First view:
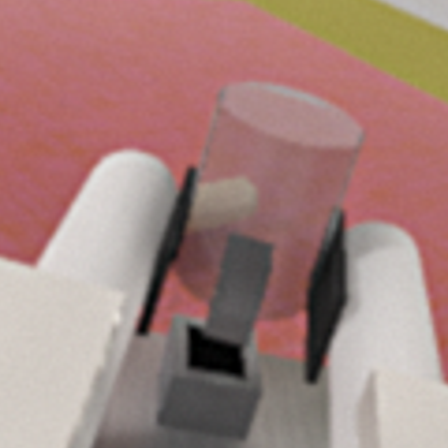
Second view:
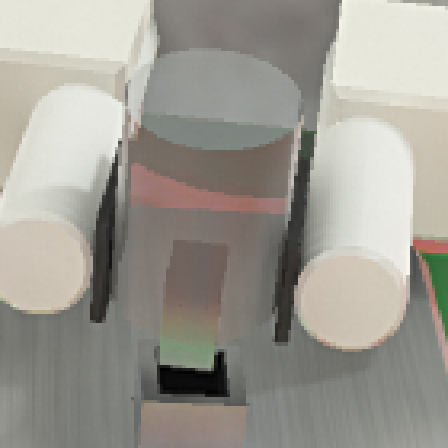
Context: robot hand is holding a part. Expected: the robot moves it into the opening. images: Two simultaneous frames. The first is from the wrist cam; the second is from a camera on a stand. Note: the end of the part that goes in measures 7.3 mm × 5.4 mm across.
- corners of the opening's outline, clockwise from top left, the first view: [189, 325], [240, 335], [244, 377], [189, 367]
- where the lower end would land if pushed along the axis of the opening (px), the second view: [186, 376]
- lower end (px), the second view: [188, 348]
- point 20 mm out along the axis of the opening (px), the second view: [210, 189]
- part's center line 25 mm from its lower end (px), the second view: [212, 118]
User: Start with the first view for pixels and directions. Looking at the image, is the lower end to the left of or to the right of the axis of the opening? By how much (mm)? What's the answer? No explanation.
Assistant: right, 0.4 mm
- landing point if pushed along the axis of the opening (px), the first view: [221, 347]
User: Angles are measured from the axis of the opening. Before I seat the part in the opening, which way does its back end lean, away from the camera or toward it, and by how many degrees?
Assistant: Away from the camera, by 2 degrees.
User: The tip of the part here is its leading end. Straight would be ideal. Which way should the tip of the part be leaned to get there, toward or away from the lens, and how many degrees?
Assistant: Away from the lens, 2°
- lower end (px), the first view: [228, 325]
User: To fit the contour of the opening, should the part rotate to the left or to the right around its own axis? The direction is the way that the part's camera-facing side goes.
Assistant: right
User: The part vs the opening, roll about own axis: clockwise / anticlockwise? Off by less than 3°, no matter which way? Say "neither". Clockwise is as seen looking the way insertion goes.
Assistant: clockwise
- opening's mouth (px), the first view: [216, 350]
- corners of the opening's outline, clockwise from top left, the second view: [158, 349], [221, 352], [226, 395], [161, 392]
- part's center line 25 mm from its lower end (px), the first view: [286, 129]
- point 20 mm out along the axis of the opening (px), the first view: [262, 201]
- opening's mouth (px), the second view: [192, 372]
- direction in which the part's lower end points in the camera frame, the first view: [-0.27, 0.92, 0.28]
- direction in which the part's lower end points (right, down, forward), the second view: [-0.08, 0.76, 0.64]
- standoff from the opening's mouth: 3.2 mm
